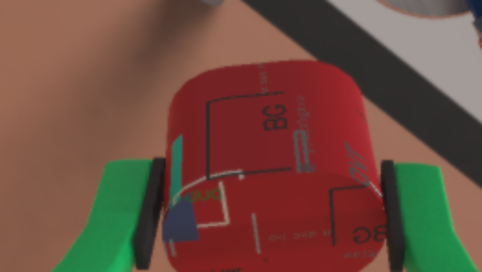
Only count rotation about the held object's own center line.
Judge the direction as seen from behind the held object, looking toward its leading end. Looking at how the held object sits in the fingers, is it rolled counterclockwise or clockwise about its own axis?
Counterclockwise
